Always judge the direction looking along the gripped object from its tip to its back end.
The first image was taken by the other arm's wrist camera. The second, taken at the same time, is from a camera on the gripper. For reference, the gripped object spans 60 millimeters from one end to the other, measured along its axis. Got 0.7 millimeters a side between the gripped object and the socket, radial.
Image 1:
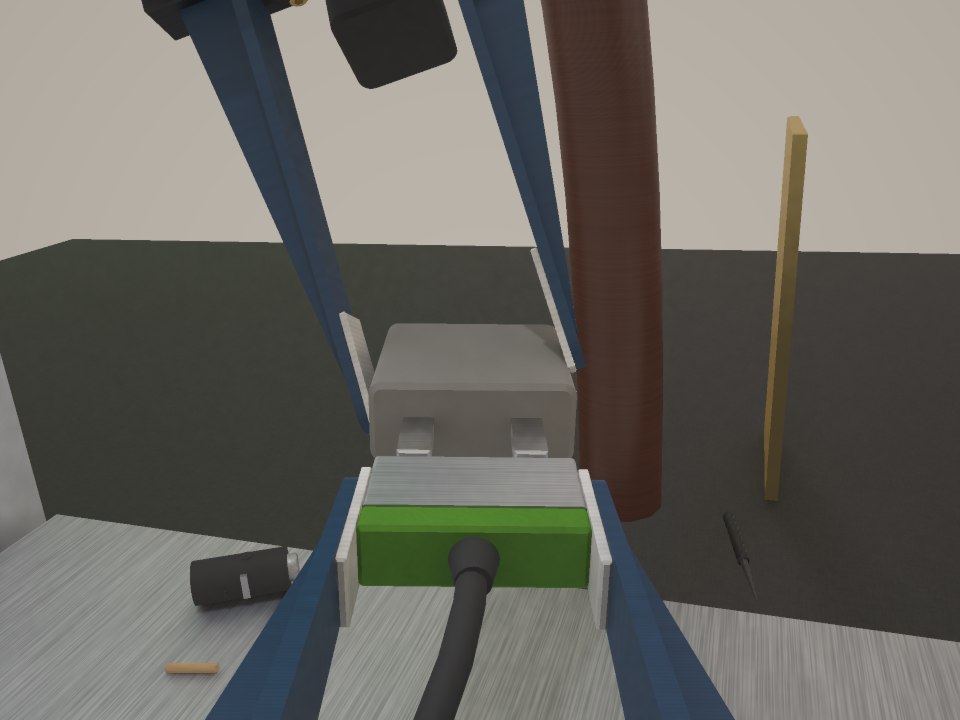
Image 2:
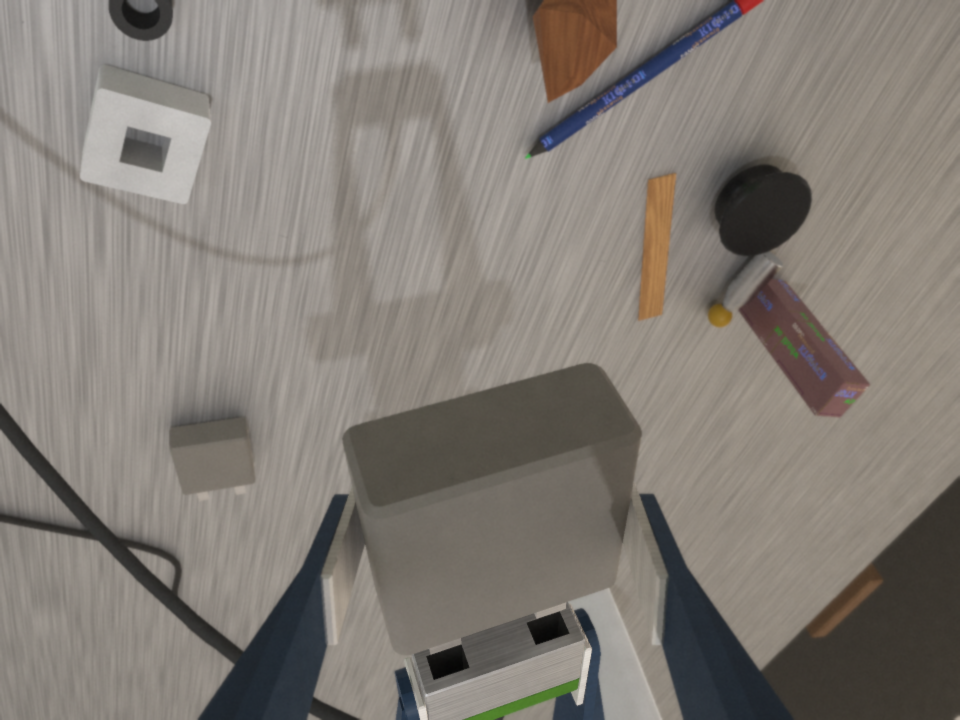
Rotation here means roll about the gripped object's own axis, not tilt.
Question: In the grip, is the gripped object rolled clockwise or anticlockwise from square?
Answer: Clockwise

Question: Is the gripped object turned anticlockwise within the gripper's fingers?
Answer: No
